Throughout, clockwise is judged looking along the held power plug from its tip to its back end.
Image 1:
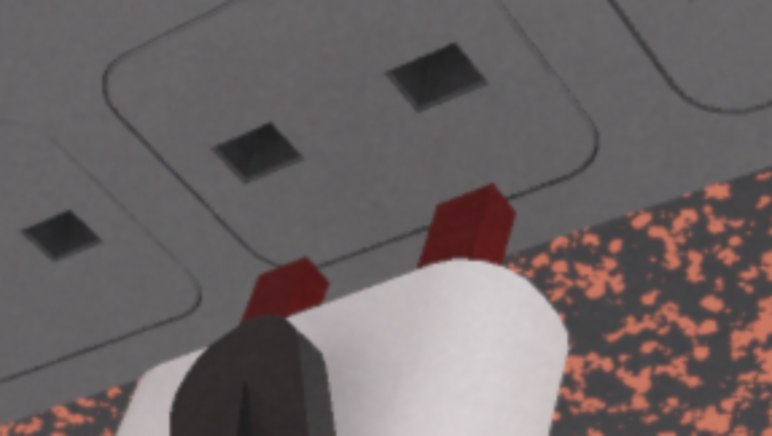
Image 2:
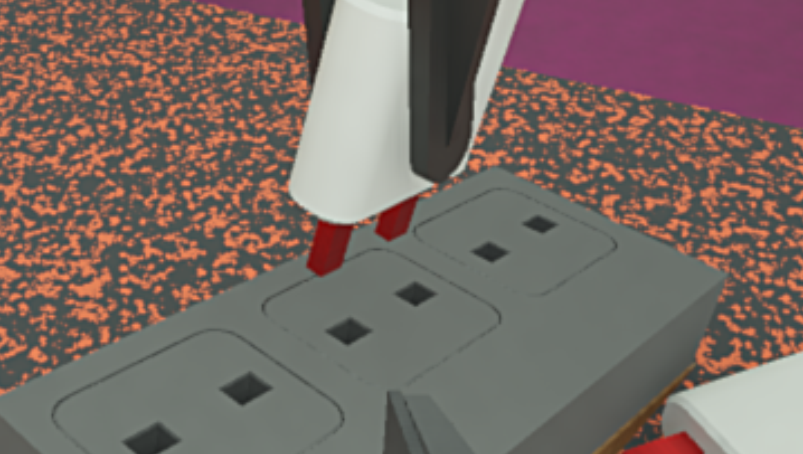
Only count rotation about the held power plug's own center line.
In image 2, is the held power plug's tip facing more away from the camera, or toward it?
Away
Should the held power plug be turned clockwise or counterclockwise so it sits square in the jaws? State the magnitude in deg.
0.0°
